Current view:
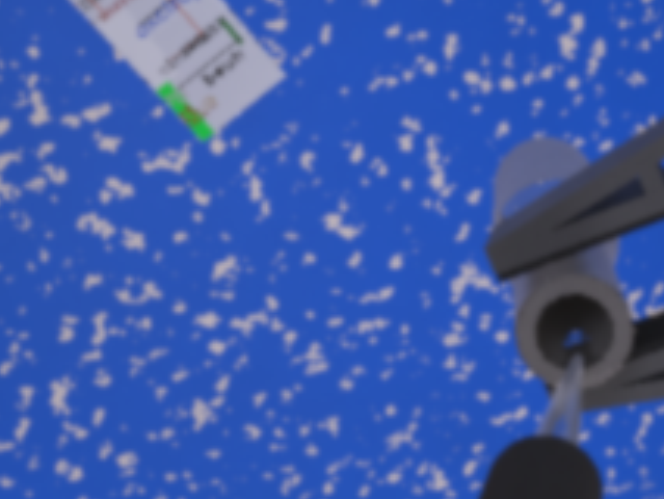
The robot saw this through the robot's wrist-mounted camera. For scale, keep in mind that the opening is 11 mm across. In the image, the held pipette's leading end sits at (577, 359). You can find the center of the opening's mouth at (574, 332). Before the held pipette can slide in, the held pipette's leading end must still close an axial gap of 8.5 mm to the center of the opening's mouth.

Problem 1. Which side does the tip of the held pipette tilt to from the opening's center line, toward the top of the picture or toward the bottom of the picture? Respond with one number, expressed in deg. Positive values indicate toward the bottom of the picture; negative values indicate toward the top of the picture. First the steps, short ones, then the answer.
Tip at (577, 359)
50 mm back along its center line: (544, 490)
If it were straight, that would be at (603, 495)
The difference has a component of 4.5 px toward the top of the picture
At about 9.59 px/mm, that's 4.5 / 9.59 = 0.5 mm
Its tail end leans asin(0.5 / 50) = 1° that way, so its tip points toward the bottom of the picture
=> +1
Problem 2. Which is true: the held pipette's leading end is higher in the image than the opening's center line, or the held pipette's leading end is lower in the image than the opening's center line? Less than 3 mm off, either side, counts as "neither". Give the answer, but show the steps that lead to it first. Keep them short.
Tip at (577, 359), opening at (574, 332)
Gap along the axis ≈ 8.5 mm
Pushed straight in, it lands at (574, 342)
Its miss has a component of 10.4 px toward the bottom of the picture
Scale that way ≈ 7.04 px/mm
Offset = 10.4 / 7.04 = 1.5 mm
=> neither
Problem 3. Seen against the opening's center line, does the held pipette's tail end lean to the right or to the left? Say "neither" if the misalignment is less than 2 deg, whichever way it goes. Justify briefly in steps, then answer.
Tip at (577, 359)
50 mm back along its center line: (544, 490)
If it were straight, that would be at (603, 495)
The difference has a component of 59.0 px to the left
At about 10.25 px/mm, that's 59.0 / 10.25 = 5.8 mm
Its tail end leans asin(5.8 / 50) = 7° that way, so its tip points to the right
=> Left
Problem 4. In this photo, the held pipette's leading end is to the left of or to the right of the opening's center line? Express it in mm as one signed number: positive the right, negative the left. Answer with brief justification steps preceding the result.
Tip at (577, 359), opening at (574, 332)
Gap along the axis ≈ 8.5 mm
Pushed straight in, it lands at (574, 342)
Its miss has a component of 0.0 px to the left
Scale that way ≈ 7.27 px/mm
Offset = 0.0 / 7.27 = 0.0 mm
=> 0.0
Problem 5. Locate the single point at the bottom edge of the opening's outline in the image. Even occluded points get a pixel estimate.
(574, 370)
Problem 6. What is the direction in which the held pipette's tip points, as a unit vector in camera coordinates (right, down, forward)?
[0.11, -0.33, 0.94]
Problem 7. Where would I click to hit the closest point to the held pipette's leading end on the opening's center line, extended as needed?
(577, 348)
